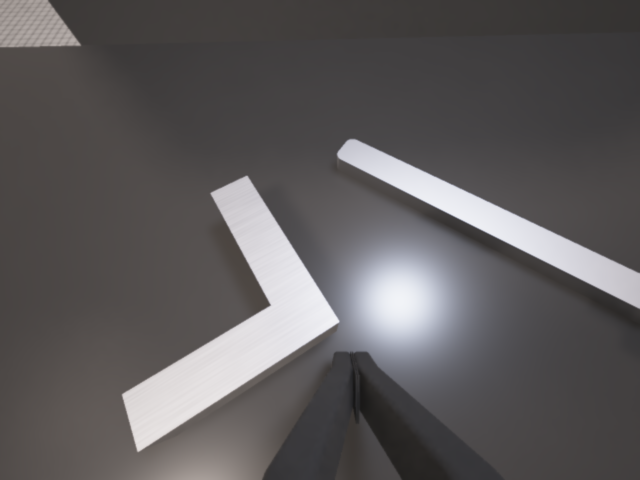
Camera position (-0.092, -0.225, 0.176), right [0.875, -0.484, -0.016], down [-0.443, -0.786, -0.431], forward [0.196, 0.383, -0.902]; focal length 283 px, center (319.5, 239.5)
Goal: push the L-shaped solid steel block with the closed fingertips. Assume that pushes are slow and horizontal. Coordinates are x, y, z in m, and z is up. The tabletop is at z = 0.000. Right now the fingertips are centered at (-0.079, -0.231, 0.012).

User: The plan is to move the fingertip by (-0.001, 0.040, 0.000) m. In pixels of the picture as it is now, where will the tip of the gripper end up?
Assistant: (314, 306)

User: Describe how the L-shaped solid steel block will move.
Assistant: It slides, and turns counterclockwise by about 20° (seen from above).
